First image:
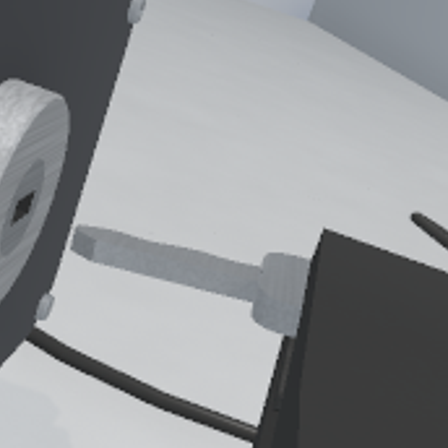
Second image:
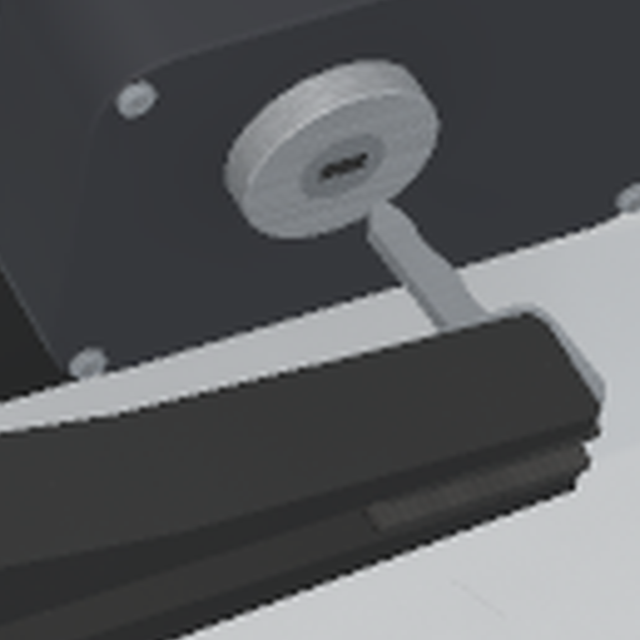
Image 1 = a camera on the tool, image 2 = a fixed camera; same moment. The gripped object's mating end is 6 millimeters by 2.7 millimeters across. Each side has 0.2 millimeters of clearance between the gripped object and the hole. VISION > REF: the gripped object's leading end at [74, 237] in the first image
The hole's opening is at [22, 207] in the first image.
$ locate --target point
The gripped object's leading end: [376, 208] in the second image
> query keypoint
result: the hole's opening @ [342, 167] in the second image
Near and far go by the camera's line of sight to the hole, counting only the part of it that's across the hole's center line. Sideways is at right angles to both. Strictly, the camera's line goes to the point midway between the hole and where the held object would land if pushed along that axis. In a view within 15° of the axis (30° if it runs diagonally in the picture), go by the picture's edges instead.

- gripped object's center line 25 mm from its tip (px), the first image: [278, 289]
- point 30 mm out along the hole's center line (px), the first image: [268, 293]
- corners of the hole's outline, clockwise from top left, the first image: [17, 201], [35, 188], [28, 213], [9, 226]
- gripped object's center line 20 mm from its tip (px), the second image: [460, 316]
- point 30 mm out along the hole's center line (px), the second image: [455, 343]
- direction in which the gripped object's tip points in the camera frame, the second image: [-0.38, -0.64, 0.67]
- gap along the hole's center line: 6.2 mm
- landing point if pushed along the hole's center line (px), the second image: [353, 173]
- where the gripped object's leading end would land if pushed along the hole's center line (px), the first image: [23, 219]
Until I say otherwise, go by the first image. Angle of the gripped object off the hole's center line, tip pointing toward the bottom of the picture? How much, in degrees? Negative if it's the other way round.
5
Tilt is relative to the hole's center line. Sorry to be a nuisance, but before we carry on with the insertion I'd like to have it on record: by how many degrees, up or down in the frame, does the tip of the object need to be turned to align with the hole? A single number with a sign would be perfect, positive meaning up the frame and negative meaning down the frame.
+5°
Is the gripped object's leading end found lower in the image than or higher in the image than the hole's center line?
lower
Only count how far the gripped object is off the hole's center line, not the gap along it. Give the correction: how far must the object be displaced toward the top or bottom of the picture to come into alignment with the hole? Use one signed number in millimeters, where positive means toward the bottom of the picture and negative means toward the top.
-1.3 mm
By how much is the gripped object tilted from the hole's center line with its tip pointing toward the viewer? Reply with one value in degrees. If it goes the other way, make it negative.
1
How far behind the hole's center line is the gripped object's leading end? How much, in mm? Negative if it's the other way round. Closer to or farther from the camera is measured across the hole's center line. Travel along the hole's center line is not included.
2.5
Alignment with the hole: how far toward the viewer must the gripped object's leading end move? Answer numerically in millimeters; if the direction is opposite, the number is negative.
2.5
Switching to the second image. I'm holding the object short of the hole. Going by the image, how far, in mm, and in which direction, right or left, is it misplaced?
0.8 mm, right
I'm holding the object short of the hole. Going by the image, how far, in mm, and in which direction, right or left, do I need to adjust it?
0.8 mm, left
